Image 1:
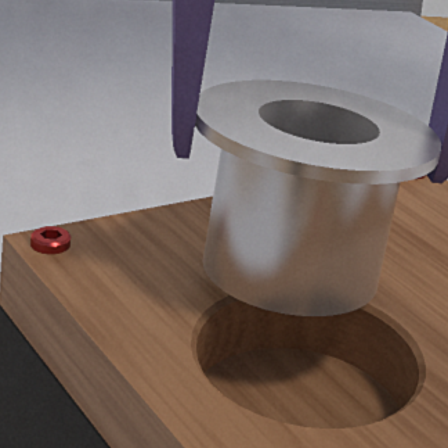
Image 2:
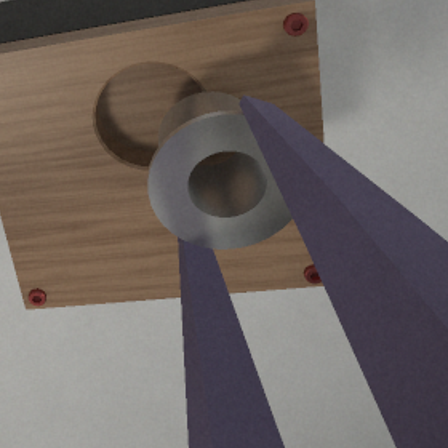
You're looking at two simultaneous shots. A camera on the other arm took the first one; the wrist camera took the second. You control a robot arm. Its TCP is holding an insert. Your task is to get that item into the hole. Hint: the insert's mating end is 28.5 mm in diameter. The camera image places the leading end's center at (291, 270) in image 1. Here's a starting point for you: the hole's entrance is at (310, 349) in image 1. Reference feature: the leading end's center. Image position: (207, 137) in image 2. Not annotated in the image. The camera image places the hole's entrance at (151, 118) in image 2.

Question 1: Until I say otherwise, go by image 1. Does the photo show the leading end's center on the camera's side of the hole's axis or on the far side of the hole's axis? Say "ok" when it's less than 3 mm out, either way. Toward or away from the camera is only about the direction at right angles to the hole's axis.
Far side
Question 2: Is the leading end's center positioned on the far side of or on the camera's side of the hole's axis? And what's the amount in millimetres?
15.6 mm to the far side
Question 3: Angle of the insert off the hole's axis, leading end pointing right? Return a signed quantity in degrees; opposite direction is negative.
0
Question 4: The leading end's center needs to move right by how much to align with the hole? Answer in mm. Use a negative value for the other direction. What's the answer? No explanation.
5.1
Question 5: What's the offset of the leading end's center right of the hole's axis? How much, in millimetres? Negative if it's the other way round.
-5.1
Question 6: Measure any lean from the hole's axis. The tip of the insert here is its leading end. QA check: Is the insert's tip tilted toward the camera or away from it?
The tip is tilted 3° toward the camera.
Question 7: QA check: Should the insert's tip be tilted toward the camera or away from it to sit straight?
The tip should be tilted 3° away from the camera.
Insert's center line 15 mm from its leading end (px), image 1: (307, 184)
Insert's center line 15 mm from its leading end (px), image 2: (218, 163)
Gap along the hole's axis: 3.5 mm
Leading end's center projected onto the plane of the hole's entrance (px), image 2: (206, 132)
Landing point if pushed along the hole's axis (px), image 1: (287, 288)
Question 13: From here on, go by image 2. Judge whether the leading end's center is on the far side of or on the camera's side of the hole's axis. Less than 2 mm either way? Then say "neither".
Far side
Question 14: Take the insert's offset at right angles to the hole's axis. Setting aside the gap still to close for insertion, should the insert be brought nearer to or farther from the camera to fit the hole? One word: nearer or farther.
nearer
